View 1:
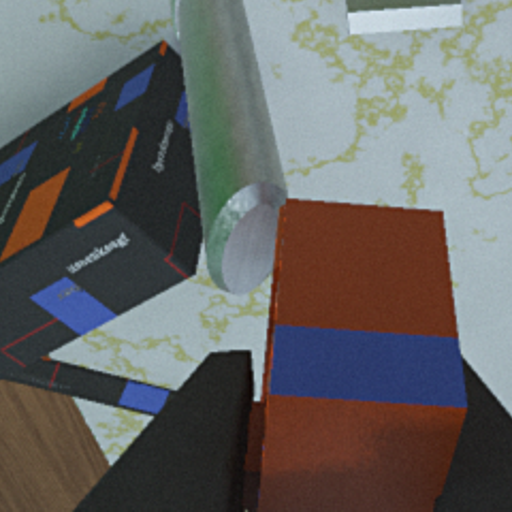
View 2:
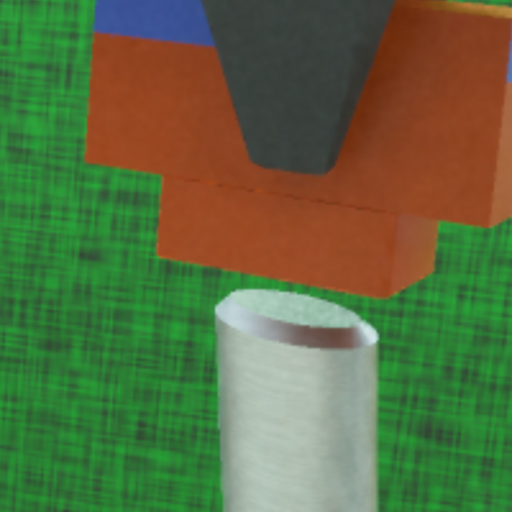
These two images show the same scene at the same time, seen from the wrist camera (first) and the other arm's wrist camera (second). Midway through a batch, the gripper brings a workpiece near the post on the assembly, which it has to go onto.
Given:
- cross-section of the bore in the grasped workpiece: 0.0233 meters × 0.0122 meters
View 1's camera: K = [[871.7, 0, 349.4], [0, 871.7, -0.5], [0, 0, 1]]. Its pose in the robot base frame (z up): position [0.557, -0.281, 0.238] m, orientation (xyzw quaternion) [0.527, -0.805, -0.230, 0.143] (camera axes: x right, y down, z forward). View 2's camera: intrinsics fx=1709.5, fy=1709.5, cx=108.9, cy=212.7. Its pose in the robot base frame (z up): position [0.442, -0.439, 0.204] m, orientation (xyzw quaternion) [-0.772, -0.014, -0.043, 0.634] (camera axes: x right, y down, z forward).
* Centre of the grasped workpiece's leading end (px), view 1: (340, 287)
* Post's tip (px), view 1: (251, 251)
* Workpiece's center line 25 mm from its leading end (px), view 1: (338, 479)
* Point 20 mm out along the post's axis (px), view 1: (273, 381)
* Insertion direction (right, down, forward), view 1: [-0.23, -0.56, 0.80]
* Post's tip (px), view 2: (294, 308)
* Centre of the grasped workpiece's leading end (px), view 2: (294, 264)
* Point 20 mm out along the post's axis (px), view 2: (291, 161)
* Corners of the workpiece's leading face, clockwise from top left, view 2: (151, 256), (215, 233), (435, 272), (386, 300)
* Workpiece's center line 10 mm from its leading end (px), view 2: (302, 182)
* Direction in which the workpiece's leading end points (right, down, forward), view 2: [-0.07, 0.98, 0.20]
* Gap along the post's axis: 11 mm
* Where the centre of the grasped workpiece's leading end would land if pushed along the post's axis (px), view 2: (296, 347)
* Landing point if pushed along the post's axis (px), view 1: (323, 222)
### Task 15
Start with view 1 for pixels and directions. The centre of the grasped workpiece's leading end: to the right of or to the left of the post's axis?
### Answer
Right
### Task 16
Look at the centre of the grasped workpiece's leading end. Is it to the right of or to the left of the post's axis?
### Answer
Right
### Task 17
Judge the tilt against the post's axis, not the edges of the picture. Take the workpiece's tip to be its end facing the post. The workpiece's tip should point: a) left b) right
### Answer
a
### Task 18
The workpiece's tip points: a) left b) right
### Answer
b
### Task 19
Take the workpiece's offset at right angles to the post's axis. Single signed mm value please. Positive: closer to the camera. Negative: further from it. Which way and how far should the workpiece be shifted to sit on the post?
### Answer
-2
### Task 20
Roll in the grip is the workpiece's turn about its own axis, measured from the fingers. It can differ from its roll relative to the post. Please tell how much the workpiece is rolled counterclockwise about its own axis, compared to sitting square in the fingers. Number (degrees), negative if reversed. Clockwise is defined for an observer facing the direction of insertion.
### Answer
-6.4
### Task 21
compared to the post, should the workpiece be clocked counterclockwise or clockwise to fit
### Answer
clockwise
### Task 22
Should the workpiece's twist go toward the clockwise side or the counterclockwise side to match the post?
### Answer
clockwise
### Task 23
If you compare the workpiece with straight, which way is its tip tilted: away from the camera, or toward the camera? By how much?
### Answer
Away from the camera, 4.3 degrees
